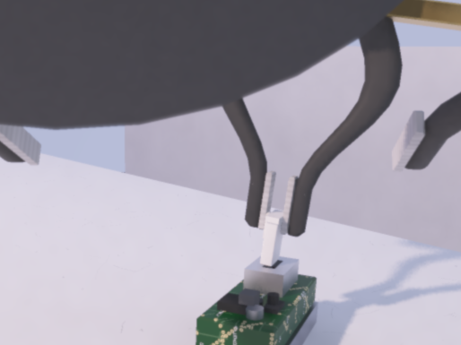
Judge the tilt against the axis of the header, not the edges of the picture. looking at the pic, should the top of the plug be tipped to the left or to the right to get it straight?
left
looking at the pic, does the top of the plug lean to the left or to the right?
right
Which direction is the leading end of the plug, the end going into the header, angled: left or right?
left
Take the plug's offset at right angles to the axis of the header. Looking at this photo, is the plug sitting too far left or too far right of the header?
It's sitting too far left.
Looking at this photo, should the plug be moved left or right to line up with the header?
It should be moved right.
